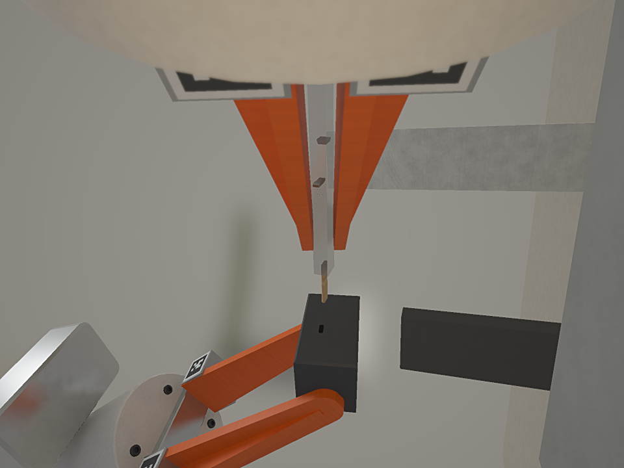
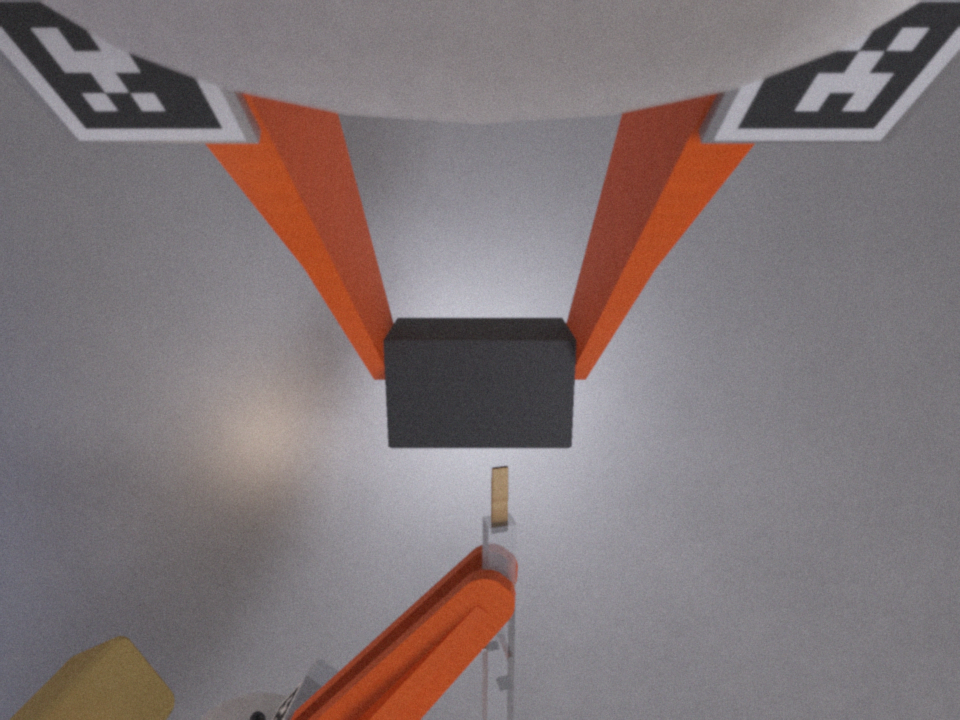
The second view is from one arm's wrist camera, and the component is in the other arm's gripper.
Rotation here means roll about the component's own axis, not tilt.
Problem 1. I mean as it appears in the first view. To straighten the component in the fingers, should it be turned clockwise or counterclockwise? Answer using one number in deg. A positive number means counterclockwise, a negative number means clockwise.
21
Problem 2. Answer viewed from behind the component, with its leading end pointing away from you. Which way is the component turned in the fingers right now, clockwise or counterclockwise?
clockwise
